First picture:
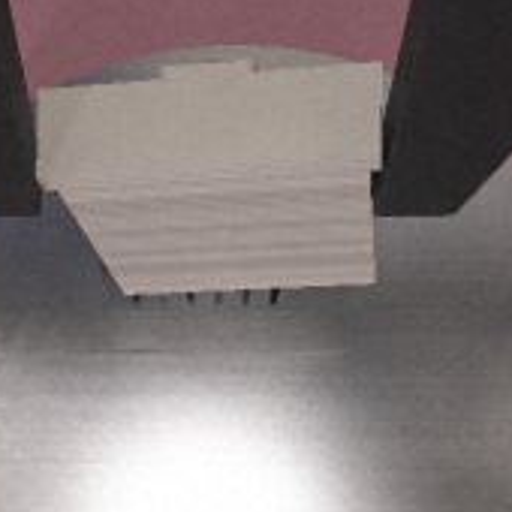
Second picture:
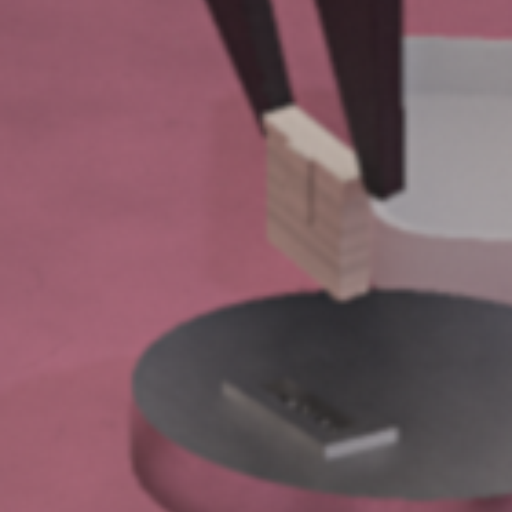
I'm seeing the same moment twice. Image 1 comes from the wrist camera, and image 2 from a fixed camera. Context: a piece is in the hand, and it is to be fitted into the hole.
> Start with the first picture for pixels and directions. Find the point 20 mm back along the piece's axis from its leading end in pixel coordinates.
(212, 145)
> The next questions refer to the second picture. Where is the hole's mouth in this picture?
(309, 404)
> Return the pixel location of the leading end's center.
(316, 265)
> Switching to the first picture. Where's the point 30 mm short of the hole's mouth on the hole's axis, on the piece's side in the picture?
(205, 195)
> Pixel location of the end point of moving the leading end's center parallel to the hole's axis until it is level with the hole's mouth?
(240, 311)
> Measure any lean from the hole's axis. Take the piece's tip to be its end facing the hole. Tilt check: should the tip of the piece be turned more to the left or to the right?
left
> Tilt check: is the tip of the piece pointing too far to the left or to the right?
right
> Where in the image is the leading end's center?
(248, 258)
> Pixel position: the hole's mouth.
(204, 281)
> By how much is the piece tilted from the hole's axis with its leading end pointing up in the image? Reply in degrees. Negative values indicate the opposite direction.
-8.1
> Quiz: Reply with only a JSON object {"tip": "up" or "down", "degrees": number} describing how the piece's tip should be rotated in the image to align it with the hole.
{"tip": "up", "degrees": 8.1}
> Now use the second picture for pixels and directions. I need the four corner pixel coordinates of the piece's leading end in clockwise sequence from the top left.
(266, 240), (294, 230), (368, 291), (339, 302)
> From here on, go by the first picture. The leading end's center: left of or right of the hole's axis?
right
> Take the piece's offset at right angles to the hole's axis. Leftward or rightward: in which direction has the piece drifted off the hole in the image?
Rightward
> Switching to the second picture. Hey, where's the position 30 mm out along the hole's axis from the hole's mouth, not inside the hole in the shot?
(316, 233)
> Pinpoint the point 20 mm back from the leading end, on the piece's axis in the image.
(318, 161)
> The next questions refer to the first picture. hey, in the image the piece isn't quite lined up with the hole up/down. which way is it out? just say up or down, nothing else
down
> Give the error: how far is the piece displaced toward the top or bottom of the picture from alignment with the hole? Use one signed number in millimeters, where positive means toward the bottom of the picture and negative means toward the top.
+3.0 mm
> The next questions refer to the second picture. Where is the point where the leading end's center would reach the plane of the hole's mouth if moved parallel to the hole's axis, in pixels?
(311, 393)
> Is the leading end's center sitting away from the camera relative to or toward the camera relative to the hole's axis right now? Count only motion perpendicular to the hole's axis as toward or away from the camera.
away
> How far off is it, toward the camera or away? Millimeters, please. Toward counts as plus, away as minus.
-4.7 mm
